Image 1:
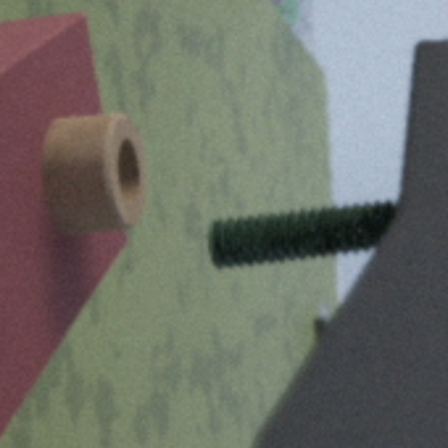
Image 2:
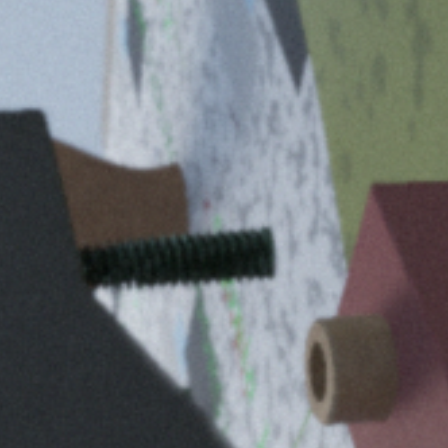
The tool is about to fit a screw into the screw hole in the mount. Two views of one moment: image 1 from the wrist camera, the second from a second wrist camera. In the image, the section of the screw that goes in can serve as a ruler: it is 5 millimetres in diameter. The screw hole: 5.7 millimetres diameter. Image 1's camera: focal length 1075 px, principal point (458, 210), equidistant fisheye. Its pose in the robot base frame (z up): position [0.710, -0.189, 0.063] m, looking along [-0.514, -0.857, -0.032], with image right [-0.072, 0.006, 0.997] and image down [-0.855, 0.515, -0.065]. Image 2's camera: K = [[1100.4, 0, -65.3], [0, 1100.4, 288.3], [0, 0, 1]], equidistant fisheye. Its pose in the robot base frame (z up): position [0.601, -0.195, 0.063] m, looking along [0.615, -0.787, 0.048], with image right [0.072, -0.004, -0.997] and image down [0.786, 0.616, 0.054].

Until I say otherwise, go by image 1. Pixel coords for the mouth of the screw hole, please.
(128, 171)
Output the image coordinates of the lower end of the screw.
(214, 244)
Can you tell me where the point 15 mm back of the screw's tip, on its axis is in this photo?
(372, 226)
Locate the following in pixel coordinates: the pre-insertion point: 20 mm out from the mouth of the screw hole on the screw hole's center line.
(357, 154)
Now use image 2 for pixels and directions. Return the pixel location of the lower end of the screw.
(271, 252)
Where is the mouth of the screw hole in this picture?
(318, 372)
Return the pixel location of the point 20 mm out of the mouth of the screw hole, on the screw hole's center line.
(105, 386)
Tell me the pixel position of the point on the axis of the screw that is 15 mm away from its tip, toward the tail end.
(104, 267)
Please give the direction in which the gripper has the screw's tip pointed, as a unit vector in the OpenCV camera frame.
[0.99, -0.08, -0.09]
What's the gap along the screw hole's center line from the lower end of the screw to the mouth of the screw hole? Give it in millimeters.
4.8 mm
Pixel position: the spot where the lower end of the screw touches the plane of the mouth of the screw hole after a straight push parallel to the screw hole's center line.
(322, 250)
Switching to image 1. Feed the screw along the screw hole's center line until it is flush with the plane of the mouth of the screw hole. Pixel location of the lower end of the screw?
(165, 247)
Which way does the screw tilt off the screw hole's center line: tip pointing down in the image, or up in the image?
down
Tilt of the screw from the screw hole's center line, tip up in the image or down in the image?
down
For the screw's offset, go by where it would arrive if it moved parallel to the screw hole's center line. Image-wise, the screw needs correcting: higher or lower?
Higher
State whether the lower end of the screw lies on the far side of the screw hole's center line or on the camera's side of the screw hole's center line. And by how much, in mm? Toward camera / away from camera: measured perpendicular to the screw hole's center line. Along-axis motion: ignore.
far side, 9.1 mm
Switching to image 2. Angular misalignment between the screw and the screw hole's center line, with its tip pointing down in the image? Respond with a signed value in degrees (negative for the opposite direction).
-2
